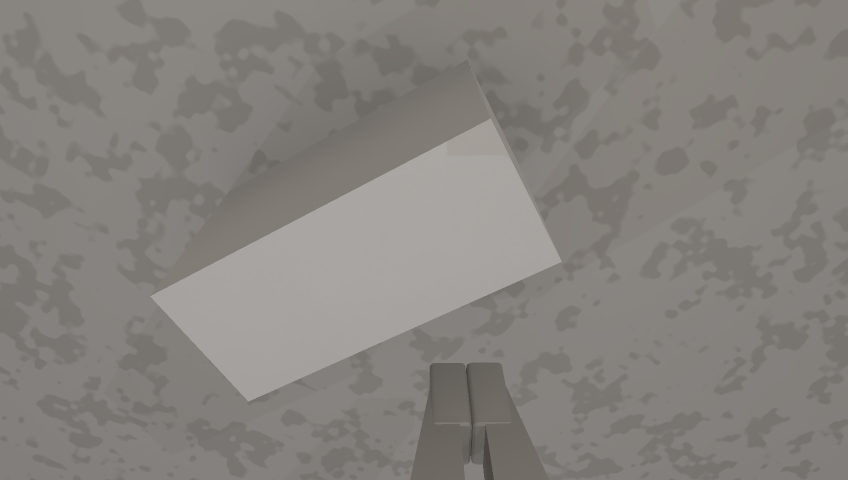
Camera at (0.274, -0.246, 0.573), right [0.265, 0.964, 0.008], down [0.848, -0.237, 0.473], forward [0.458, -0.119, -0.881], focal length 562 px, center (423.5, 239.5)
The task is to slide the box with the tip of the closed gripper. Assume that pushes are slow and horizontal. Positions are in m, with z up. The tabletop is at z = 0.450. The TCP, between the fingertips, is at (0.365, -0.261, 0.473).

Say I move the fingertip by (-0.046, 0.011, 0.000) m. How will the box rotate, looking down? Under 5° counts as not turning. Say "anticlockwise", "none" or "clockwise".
anticlockwise

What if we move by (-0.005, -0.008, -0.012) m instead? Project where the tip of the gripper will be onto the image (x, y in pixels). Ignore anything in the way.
(425, 339)
